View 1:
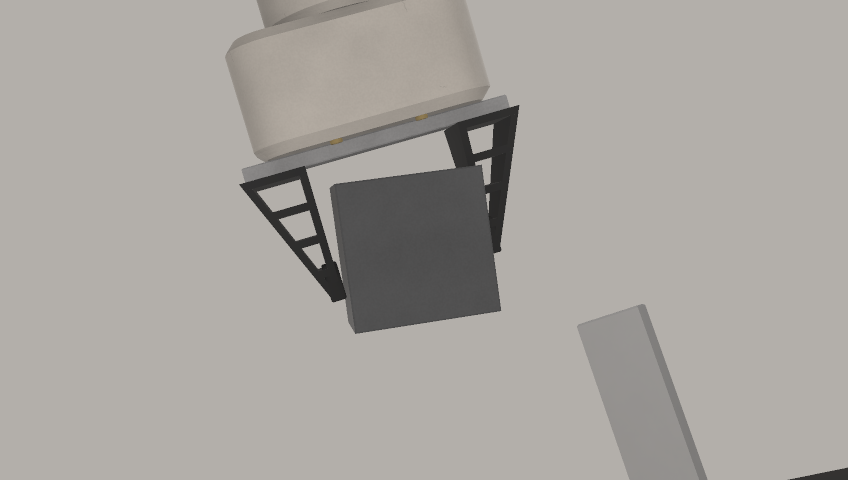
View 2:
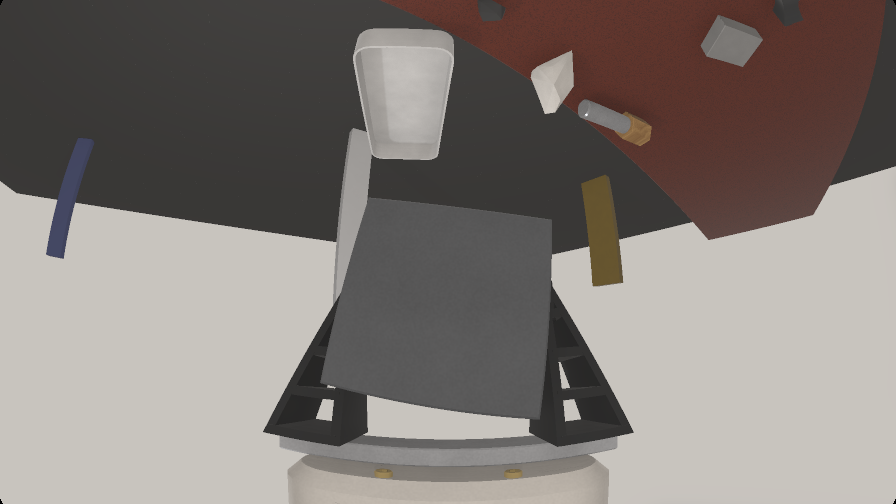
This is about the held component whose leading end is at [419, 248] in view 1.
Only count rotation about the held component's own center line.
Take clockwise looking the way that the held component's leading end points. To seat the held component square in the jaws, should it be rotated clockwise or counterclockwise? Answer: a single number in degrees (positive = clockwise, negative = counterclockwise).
9

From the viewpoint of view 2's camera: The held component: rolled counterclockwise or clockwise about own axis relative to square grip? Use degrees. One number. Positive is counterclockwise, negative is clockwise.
-9

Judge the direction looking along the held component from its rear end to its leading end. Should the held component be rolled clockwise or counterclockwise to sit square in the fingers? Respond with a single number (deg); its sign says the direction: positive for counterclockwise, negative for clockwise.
-9

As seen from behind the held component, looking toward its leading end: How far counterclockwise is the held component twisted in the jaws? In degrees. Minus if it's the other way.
9
